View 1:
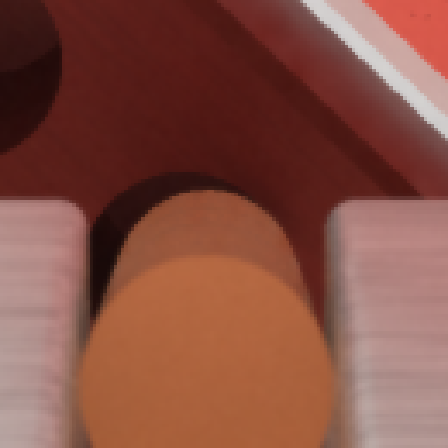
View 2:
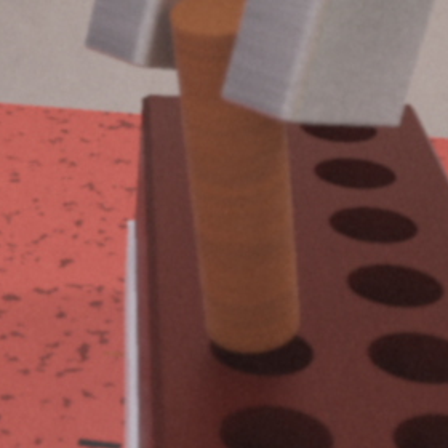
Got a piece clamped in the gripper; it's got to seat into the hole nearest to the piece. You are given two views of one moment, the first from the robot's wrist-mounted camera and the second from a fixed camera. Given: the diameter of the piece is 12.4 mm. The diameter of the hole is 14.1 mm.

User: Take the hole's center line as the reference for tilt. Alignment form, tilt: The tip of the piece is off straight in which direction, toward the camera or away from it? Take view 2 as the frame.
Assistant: The tip is off straight by 11° away from the camera.

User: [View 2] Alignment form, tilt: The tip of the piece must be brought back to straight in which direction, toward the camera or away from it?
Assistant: The tip must be brought back 11° toward the camera.

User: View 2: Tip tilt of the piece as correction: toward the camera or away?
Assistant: As correction, the tip should be tilted 11° toward the camera.

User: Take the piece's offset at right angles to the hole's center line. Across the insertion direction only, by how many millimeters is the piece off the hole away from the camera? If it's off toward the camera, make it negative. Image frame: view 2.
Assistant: +0.7 mm

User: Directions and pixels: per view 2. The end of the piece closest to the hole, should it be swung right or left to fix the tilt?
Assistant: It should be swung left.

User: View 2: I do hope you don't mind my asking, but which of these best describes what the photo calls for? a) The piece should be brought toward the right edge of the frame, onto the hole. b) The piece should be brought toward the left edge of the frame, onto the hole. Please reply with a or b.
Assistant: a
